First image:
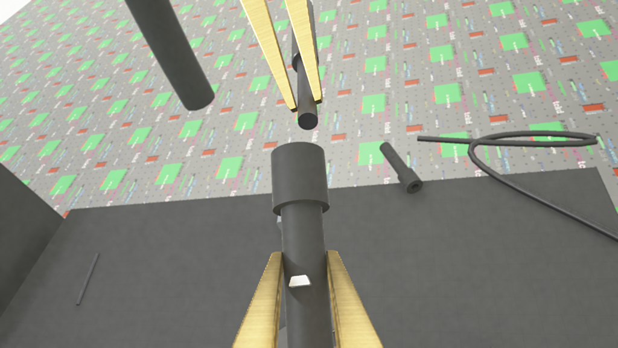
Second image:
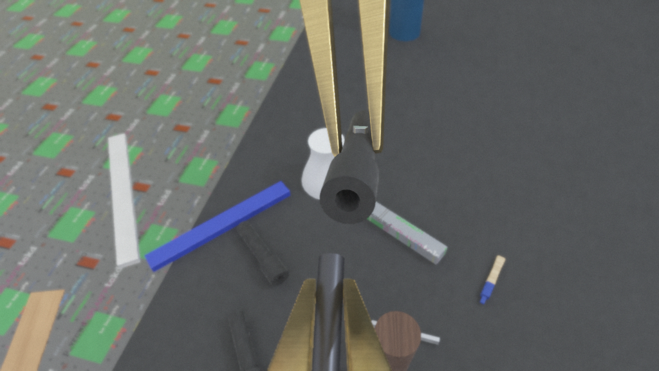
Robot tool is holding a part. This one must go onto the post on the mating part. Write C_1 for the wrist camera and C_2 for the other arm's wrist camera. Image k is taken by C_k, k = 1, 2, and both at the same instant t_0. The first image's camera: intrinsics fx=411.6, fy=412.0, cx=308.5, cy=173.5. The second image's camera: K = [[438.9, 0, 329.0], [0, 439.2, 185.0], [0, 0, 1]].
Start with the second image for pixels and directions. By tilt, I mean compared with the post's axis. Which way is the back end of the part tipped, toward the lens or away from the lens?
Away from the lens
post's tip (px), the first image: (307, 121)
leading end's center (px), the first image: (297, 153)
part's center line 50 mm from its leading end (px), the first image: (307, 295)
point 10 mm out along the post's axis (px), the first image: (308, 135)
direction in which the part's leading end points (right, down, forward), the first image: [-0.07, -0.92, 0.40]
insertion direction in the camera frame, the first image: [-0.03, -0.63, 0.77]
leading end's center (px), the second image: (347, 200)
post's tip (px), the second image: (331, 258)
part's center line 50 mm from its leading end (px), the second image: (360, 143)
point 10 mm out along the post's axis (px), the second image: (333, 231)
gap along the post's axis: 21.5 mm
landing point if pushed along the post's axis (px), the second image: (344, 258)
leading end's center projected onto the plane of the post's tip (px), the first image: (297, 122)
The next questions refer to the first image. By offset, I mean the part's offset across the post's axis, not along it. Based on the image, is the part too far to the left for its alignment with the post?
Yes
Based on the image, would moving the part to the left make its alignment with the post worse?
Yes
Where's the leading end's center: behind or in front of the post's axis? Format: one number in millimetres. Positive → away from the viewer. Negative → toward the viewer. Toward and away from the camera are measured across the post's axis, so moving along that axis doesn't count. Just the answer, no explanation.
0.2
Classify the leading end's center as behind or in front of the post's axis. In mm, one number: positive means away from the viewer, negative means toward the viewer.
0.2
